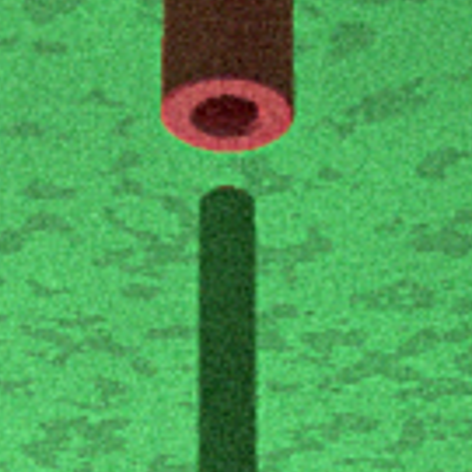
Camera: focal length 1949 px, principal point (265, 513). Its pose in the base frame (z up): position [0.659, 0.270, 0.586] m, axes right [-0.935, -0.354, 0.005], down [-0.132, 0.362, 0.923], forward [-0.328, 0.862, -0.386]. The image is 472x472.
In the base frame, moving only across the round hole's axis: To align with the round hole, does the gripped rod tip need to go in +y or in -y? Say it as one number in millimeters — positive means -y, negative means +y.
0.0
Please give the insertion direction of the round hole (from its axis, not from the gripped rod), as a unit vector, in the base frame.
[0.00, 0.00, -1.00]
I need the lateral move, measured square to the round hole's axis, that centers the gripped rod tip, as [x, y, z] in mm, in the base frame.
[0.0, 0.0, 0.0]
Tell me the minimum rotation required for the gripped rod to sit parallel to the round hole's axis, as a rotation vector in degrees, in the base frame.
[0, 0, 0]
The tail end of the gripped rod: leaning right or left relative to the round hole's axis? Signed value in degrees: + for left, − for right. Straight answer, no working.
0
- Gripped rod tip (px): (227, 195)
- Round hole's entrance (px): (227, 117)
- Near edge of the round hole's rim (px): (227, 98)
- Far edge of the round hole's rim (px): (227, 135)
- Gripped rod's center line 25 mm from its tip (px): (227, 435)
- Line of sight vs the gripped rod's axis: 58°
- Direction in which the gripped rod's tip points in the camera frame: [-0.01, -0.92, 0.38]
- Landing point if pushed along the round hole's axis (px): (227, 117)
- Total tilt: 0°
